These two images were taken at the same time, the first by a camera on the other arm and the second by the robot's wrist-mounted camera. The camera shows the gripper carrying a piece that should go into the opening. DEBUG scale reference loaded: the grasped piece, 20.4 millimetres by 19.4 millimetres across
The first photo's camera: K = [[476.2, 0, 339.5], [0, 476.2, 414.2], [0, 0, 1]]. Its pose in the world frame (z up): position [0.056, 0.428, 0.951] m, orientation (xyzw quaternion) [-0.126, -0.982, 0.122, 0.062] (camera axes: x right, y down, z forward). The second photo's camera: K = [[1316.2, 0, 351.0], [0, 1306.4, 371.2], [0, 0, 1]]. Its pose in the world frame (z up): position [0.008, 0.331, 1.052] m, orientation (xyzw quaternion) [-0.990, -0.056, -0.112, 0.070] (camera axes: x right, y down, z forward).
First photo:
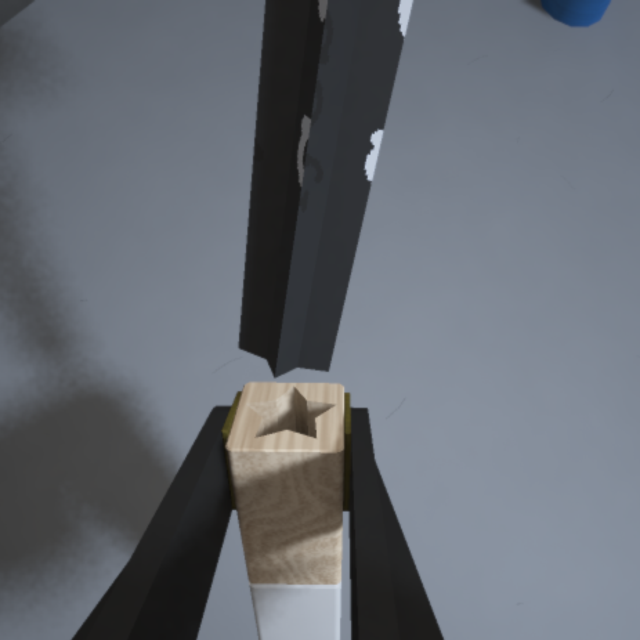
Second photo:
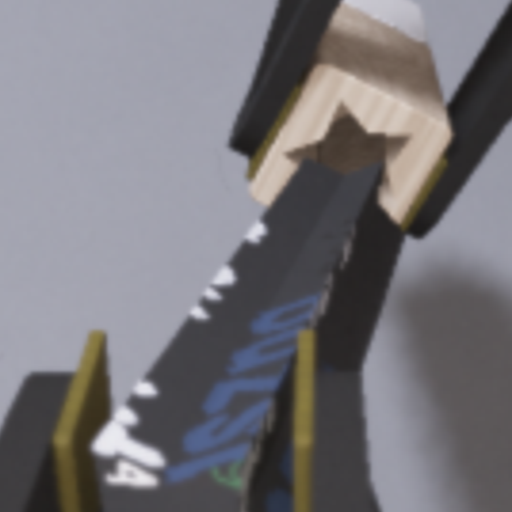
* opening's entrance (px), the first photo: [289, 412]
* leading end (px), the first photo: [287, 352]
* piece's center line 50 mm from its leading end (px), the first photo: [328, 87]
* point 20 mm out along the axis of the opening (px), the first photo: [284, 337]
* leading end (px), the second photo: [343, 210]
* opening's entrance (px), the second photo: [350, 164]
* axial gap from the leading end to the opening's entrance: 15 mm
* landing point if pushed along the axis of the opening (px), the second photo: [343, 177]
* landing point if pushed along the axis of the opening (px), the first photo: [290, 406]
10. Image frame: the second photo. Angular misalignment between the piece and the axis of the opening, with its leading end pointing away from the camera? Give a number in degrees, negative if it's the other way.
8
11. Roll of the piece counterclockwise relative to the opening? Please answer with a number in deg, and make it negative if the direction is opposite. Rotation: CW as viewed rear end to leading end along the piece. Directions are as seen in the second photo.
27
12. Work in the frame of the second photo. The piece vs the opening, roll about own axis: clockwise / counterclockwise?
counterclockwise
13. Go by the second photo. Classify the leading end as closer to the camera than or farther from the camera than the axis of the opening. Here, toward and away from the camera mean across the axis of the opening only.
farther
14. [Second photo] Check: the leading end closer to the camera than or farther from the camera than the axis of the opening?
farther
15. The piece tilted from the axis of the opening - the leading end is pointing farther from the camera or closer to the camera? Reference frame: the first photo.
farther
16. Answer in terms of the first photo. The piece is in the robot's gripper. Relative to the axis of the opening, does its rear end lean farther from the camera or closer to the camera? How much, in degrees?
closer, 4°
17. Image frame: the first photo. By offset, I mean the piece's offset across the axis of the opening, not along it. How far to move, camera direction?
3 mm toward the camera.
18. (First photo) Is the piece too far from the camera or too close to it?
Too far from the camera, by 3 mm.
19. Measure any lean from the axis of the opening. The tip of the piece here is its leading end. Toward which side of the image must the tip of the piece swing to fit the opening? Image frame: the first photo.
Right
